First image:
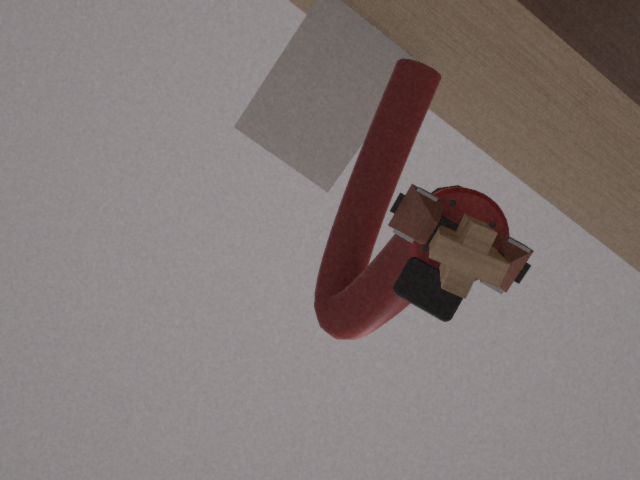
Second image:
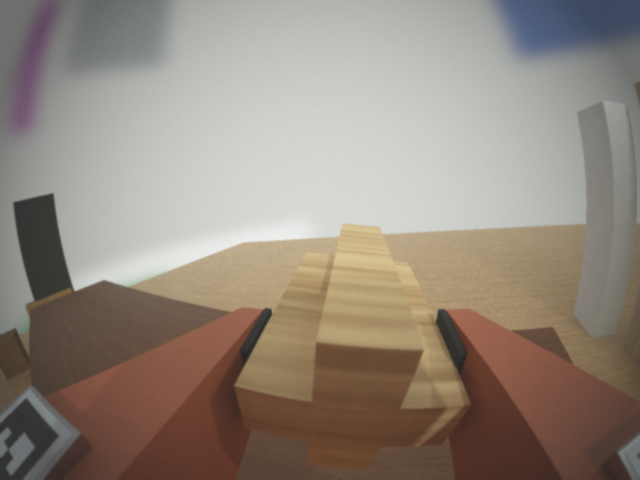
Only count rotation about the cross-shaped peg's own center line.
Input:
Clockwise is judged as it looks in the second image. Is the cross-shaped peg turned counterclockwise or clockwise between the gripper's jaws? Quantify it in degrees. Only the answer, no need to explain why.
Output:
6° clockwise
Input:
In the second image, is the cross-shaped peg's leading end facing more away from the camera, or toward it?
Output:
Away
